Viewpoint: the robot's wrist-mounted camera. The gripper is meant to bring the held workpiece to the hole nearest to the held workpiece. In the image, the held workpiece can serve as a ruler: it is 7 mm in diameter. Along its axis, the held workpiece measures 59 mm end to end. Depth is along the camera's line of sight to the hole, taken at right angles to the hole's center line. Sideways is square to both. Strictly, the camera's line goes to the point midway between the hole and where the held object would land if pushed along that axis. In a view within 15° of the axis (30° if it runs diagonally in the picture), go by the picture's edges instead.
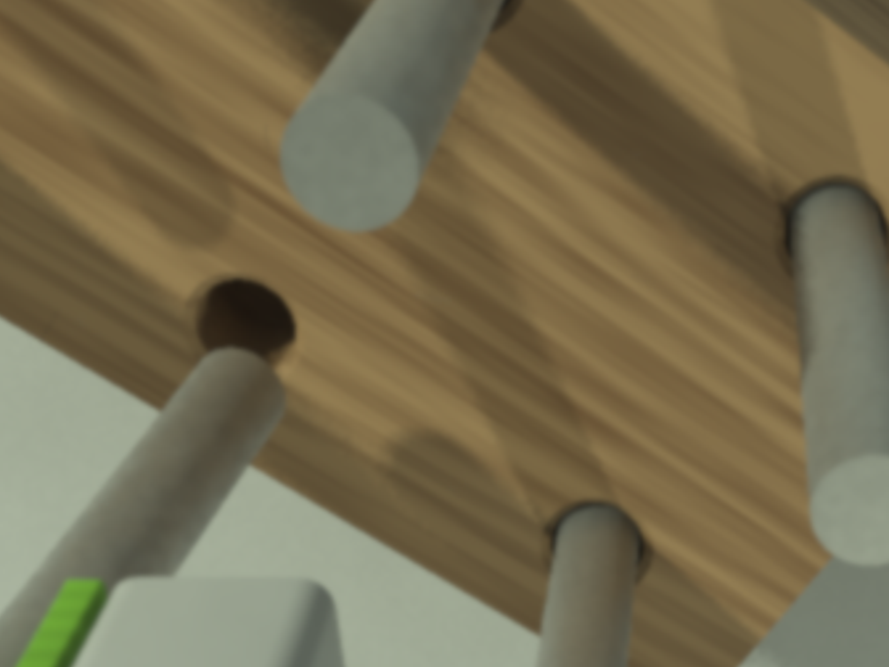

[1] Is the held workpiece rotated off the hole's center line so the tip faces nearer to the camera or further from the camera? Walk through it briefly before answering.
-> If it were straight, the held workpiece would be seen about 28° from end-on
It's seen about 33° from end-on
Its rear end leans 33 - 28 = 5° further from the camera, so its tip points nearer to the camera
Final answer: nearer
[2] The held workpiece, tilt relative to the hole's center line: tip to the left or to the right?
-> right
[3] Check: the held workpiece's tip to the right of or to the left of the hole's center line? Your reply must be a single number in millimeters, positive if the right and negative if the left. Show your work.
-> Tip at (239, 391), hole at (243, 330)
Gap along the axis ≈ 10.9 mm
Pushed straight in, it lands at (270, 336)
Its miss has a component of 26.0 px to the right
Scale that way ≈ 13.19 px/mm
Offset = 26.0 / 13.19 = 2.0 mm
Final answer: 2.0
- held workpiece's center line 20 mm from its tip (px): (143, 524)
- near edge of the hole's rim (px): (266, 290)
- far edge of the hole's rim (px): (221, 369)
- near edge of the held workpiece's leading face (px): (259, 357)
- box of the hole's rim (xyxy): [192, 281, 294, 378]
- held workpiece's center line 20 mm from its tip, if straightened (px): (172, 514)
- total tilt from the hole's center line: 6°
